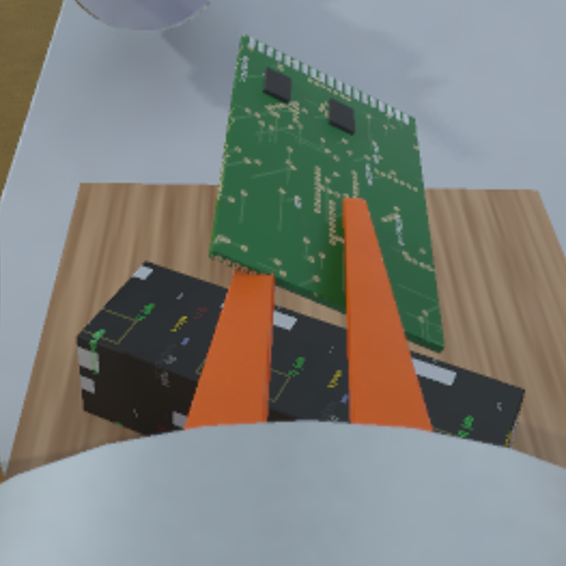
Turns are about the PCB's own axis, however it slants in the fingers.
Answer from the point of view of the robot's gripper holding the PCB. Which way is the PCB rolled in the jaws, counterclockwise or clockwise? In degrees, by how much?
29.0 degrees clockwise
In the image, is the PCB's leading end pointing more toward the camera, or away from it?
away
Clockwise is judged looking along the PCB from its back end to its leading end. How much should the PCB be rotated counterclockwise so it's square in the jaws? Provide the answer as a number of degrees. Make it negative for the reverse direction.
29.0
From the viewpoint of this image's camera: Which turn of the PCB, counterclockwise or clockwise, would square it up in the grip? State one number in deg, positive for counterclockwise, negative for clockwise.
29.0
